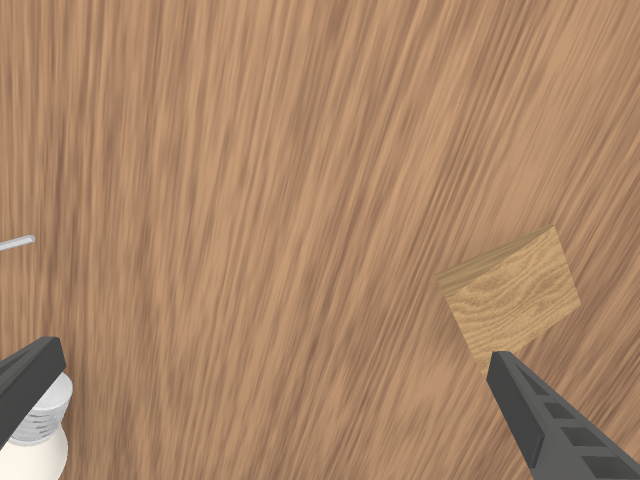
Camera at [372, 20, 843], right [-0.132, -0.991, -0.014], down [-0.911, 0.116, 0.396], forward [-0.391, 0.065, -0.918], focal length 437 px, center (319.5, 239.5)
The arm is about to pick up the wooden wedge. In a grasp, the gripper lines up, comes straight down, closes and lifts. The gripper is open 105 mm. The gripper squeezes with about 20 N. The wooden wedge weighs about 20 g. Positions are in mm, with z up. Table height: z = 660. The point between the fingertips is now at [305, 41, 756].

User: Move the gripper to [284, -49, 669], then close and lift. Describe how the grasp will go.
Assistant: It slips out of the fingers as they lift.

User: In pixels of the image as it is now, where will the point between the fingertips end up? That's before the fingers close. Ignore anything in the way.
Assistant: [510, 247]

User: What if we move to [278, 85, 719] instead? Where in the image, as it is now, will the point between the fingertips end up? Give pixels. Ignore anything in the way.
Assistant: [177, 362]

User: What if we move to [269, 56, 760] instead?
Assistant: [242, 477]

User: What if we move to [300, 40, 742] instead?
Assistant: [290, 338]

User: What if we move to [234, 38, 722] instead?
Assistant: [326, 448]

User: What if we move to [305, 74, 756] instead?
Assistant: [148, 371]

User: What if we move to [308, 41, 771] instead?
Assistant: [265, 393]

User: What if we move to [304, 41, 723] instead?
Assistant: [287, 294]

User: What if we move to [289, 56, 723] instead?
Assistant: [250, 336]
